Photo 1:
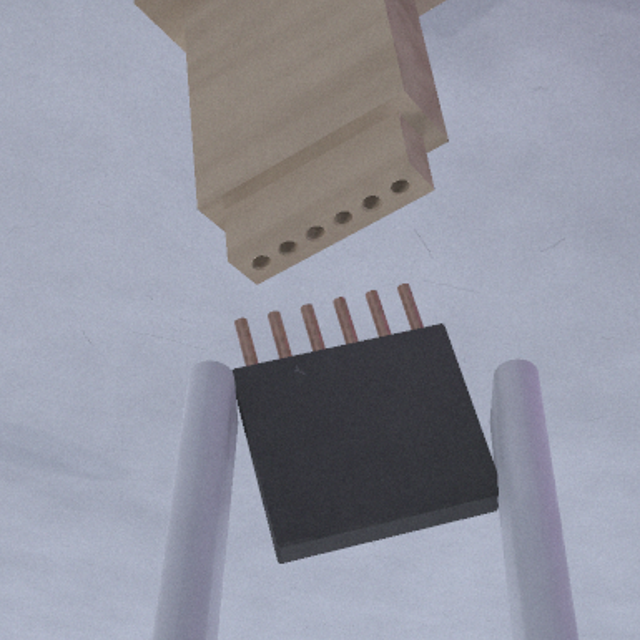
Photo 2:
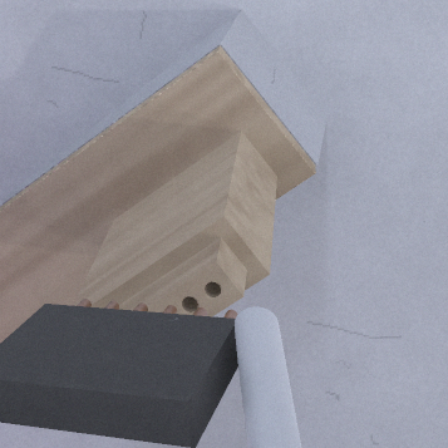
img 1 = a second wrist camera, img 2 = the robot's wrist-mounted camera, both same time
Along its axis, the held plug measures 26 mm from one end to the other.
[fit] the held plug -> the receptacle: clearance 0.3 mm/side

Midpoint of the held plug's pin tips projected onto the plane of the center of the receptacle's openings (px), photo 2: [163, 286]
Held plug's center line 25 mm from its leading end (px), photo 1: [388, 518]
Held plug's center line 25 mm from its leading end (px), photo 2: [79, 404]
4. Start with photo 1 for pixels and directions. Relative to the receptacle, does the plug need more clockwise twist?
No.
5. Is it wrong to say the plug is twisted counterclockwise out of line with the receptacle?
Yes
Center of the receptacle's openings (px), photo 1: [329, 226]
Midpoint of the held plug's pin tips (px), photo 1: [322, 304]
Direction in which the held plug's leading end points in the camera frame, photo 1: [-0.26, -0.82, 0.50]
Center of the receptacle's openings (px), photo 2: [155, 327]
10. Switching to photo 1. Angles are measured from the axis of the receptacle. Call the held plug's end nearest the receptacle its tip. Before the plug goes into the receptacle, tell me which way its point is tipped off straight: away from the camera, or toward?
Toward
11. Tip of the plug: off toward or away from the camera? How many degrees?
Toward, 7°
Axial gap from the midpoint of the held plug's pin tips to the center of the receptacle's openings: 0.0060 m
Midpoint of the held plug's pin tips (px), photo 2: [156, 309]
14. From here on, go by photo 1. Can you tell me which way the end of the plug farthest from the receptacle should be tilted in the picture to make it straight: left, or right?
Left
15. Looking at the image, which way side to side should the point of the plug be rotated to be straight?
Right
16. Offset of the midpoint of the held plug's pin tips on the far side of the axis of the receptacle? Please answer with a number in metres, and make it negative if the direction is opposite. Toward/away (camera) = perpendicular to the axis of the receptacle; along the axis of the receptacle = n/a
0.0051
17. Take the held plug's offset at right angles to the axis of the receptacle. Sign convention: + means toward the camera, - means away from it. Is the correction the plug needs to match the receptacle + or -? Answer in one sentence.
The correction is +.
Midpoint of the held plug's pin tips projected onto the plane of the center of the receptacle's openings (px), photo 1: [316, 260]
